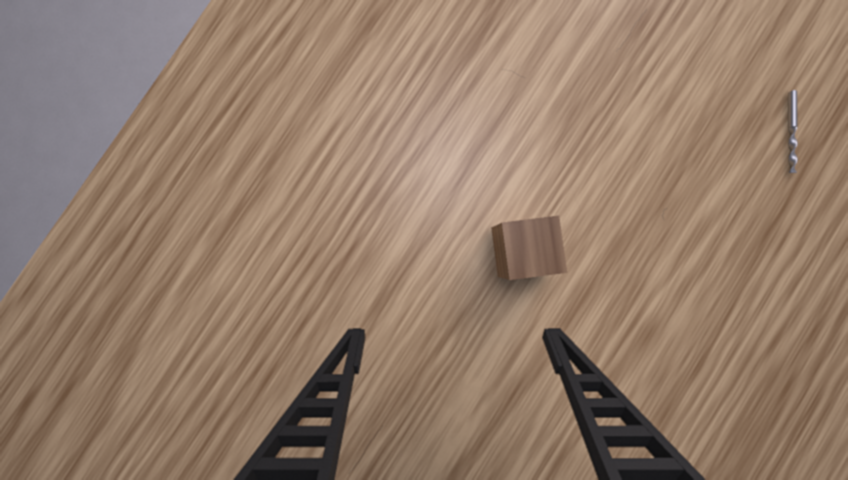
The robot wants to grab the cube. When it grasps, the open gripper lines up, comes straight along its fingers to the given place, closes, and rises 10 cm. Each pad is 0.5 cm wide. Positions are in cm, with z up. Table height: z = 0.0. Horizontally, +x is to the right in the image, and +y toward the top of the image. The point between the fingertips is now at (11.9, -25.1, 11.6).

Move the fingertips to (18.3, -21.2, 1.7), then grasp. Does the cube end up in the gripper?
Yes.

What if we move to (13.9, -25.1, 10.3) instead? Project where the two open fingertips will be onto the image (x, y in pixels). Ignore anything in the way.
(420, 325) and (580, 325)

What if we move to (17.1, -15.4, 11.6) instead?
(509, 62) and (680, 61)

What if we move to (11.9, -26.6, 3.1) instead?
(389, 327) and (494, 327)

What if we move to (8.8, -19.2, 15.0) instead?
(225, 135) and (460, 134)
